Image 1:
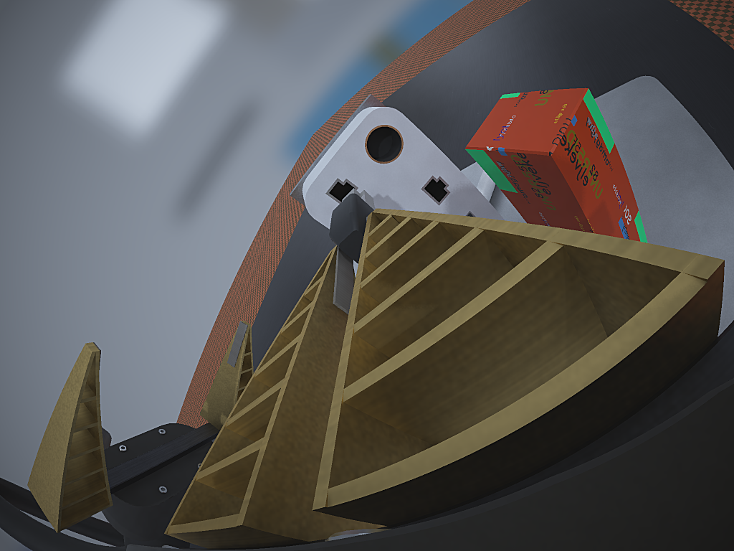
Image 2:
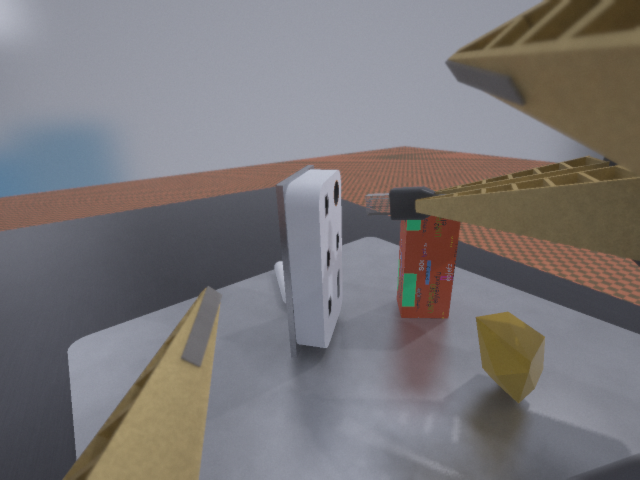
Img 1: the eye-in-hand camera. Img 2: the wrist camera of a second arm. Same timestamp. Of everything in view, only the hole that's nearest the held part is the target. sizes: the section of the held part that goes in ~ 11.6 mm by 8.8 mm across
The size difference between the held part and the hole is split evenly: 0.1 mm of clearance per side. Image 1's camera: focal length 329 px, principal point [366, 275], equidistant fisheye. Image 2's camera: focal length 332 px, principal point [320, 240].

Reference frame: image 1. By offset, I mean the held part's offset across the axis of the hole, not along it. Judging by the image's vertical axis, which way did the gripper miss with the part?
Up

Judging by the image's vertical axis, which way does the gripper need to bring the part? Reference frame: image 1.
Down

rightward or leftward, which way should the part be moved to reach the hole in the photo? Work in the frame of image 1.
leftward

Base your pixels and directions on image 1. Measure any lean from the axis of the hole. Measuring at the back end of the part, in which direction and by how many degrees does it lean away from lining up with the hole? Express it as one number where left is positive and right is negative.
+12°

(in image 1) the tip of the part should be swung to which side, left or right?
left

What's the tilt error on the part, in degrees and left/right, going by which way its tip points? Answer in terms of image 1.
12° right

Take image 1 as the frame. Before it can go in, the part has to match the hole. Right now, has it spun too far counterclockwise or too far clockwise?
clockwise

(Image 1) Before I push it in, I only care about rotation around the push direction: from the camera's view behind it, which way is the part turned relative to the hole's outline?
Clockwise

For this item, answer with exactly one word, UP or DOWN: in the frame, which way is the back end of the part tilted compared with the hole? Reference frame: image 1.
DOWN
